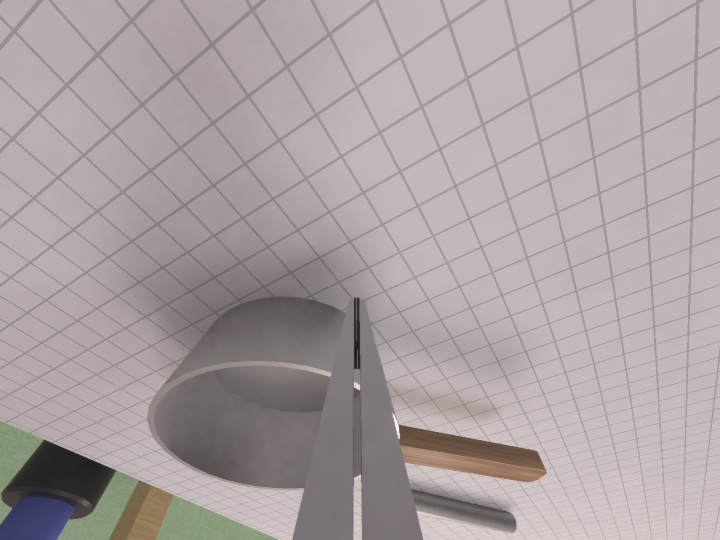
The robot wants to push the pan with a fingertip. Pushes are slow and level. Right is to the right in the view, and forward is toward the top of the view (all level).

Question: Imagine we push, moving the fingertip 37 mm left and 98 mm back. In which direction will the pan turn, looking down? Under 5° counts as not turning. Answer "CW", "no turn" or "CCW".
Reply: no turn

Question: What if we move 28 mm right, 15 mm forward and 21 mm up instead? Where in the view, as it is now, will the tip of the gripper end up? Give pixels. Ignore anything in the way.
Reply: (431, 316)

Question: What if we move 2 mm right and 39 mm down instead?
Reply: (360, 260)
